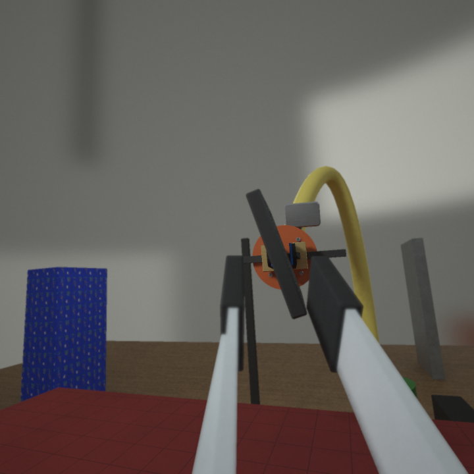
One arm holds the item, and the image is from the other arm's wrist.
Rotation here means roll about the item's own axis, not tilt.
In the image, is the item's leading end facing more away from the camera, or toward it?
Toward

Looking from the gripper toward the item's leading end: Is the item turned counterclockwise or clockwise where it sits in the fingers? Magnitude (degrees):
16° clockwise
